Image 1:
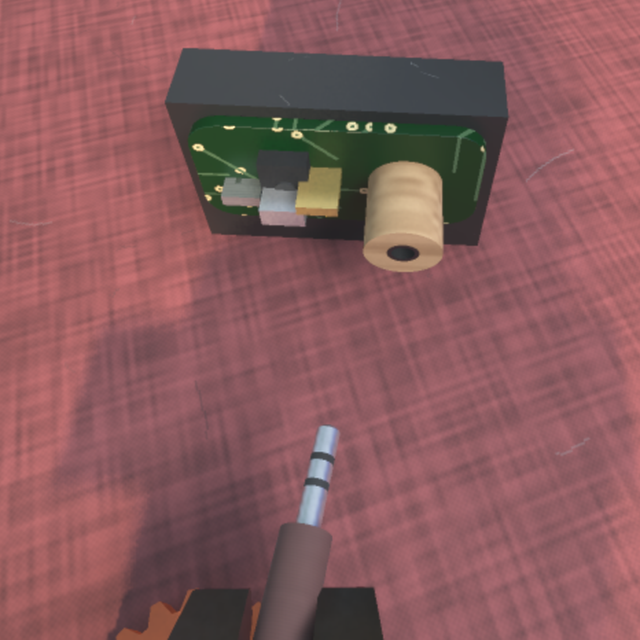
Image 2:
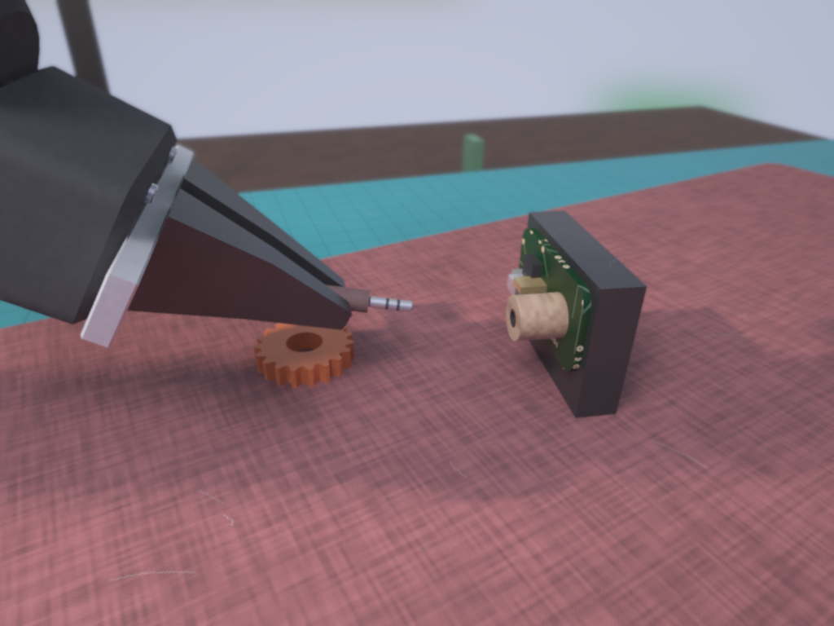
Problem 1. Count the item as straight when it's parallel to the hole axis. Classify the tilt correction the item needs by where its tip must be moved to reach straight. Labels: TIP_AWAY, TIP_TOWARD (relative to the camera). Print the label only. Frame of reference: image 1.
TIP_TOWARD
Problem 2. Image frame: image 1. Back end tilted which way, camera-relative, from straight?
Toward the camera.
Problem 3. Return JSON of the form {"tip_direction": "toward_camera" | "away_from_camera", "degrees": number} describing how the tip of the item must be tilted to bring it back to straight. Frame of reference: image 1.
{"tip_direction": "toward_camera", "degrees": 8}
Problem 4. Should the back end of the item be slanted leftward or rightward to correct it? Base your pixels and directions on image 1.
It should be slanted rightward.
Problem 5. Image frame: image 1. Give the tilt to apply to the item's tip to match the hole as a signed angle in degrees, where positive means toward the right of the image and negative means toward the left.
-7°
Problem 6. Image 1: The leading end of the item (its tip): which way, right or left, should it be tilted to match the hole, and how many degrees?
Left, 7°
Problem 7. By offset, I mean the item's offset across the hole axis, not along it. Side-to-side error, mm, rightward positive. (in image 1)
-10.2 mm
